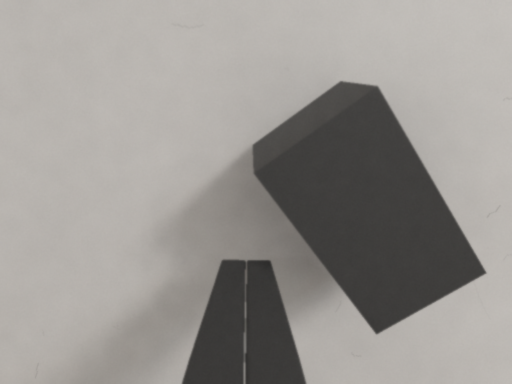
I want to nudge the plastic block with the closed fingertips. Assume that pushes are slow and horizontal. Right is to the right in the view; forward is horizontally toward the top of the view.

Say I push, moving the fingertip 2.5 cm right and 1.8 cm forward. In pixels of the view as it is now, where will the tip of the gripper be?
[341, 214]

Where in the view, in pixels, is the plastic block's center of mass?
[357, 202]

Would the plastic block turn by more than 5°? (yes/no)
no
